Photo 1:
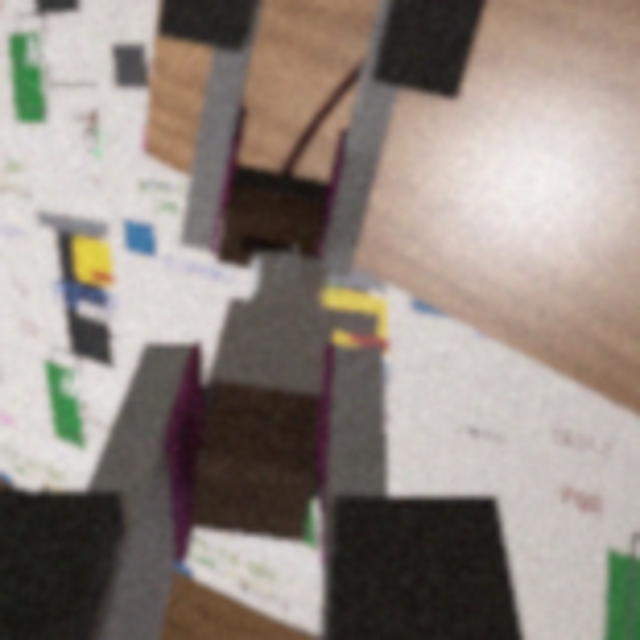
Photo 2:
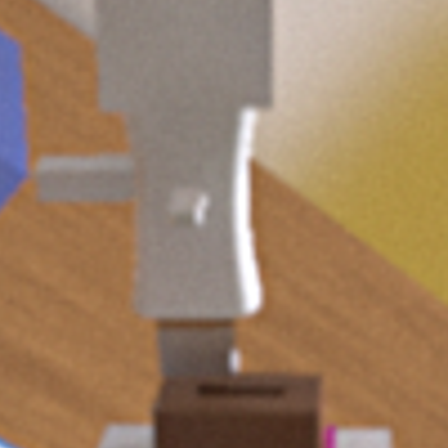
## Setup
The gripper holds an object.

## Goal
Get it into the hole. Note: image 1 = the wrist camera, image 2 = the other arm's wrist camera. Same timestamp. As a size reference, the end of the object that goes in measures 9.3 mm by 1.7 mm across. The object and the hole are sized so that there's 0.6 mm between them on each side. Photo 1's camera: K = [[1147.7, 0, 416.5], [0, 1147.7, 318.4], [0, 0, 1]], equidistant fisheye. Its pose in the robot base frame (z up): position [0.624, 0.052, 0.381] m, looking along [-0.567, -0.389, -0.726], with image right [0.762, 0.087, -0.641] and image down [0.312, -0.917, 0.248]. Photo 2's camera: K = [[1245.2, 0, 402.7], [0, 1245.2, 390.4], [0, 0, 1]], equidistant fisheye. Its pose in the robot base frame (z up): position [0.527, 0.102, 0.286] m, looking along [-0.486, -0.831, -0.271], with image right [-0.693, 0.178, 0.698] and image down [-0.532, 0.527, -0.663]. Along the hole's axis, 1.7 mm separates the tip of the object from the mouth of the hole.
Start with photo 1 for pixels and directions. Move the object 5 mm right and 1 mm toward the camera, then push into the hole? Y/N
No. That move goes the wrong way. Swing the object's back end 10 degrees away from the camera, pivoting on its tip. Roll it 4 degrees clockwise, as seen from its back end. Move the object 5 mm left and 1 mm toward the camera. Then guide it straight in.
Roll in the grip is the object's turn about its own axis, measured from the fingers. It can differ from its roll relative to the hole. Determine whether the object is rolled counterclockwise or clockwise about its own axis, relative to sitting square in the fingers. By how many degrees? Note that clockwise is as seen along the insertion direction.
Clockwise, 8 degrees
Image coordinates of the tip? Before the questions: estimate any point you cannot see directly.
[291, 260]
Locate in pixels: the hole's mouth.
[267, 247]
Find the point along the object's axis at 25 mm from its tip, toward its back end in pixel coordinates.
[283, 308]
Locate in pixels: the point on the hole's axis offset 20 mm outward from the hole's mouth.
[257, 299]
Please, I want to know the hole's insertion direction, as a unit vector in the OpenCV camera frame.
[-0.02, -0.54, 0.84]
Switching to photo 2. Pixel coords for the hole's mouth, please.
[240, 390]
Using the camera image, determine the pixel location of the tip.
[198, 373]
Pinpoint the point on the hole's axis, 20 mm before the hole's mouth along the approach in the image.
[237, 229]
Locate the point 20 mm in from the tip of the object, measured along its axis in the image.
[192, 222]
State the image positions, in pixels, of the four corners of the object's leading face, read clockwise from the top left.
[162, 370], [234, 369], [234, 376], [161, 377]
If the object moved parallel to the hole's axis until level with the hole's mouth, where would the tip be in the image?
[198, 386]
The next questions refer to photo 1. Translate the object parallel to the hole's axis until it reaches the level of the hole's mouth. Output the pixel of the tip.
[291, 256]
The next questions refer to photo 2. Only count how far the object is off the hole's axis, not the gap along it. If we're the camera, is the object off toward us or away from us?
away from us
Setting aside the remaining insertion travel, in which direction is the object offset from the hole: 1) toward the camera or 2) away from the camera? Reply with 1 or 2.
2
